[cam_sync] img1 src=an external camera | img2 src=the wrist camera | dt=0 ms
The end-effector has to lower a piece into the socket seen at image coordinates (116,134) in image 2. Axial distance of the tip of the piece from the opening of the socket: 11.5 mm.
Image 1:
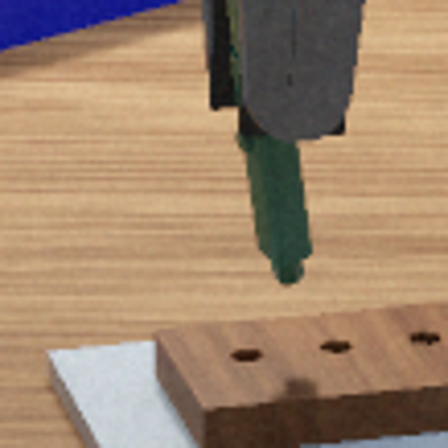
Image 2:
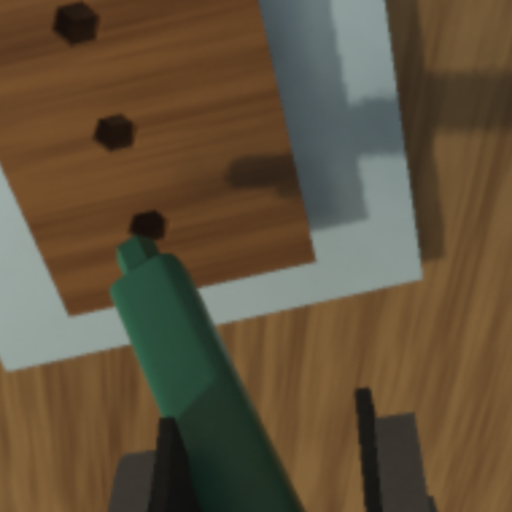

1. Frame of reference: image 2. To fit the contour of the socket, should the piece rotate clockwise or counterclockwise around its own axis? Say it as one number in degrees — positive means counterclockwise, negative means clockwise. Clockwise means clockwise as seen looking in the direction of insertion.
-14
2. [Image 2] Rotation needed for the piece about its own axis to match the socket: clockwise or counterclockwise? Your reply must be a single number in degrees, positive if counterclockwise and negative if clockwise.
-14
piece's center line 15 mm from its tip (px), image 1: [277, 194]
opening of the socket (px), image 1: [336, 346]
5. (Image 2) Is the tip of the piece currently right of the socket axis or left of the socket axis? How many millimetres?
1.6 mm right
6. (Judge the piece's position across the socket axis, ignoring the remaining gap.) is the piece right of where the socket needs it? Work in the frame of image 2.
yes
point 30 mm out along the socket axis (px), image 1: [335, 152]
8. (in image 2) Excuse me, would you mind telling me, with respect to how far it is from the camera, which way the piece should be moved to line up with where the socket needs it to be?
Nearer the camera
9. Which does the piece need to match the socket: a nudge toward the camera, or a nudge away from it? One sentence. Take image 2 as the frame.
It needs a nudge toward the camera.
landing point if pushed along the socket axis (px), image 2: [132, 185]
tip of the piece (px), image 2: [134, 249]
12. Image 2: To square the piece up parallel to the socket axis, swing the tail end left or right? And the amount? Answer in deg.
16° left
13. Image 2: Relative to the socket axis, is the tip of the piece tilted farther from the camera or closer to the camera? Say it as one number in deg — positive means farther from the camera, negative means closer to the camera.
-6
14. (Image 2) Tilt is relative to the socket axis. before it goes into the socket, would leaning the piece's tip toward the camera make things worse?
yes
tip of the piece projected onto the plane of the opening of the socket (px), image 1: [289, 350]
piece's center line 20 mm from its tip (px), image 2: [199, 391]
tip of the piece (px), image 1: [288, 276]
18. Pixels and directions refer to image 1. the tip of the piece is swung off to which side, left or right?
right
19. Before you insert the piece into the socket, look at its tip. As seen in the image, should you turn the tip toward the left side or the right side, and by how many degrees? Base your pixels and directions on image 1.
The left side, 6 degrees
